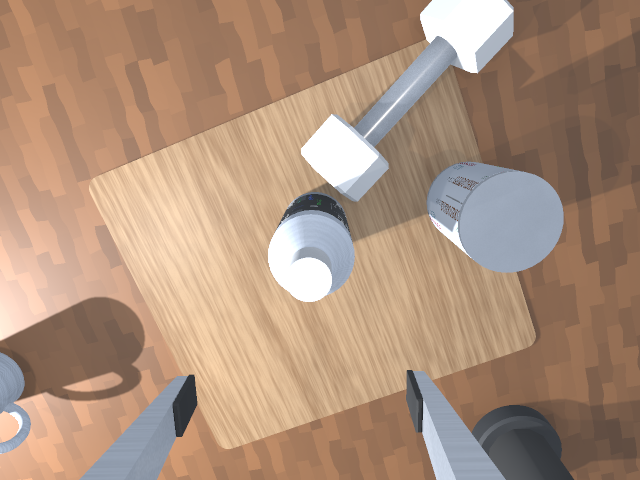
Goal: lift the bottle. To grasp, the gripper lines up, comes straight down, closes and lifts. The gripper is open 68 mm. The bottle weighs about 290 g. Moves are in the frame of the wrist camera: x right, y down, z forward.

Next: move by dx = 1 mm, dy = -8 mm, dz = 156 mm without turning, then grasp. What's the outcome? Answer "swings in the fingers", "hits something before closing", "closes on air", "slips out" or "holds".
closes on air

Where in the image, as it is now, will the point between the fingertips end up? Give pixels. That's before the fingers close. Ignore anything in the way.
(312, 299)
